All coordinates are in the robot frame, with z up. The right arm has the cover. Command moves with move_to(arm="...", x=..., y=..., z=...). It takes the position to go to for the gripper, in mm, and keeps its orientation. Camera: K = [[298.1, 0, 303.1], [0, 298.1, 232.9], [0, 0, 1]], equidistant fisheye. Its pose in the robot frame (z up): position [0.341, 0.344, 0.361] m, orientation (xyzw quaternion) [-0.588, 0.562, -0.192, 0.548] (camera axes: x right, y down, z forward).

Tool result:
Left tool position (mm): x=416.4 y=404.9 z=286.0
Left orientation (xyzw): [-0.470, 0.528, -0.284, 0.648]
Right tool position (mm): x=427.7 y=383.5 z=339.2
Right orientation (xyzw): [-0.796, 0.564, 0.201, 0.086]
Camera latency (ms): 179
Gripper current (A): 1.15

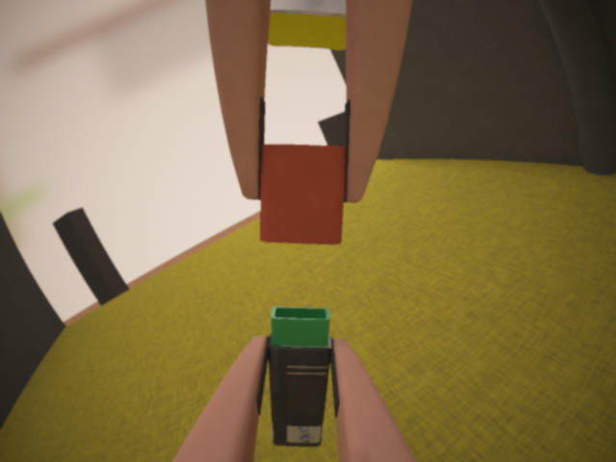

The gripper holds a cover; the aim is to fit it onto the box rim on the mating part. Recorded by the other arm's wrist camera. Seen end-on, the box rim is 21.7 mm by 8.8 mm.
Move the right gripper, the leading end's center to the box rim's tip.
move_to(arm="right", x=423.5, y=394.3, z=312.3)
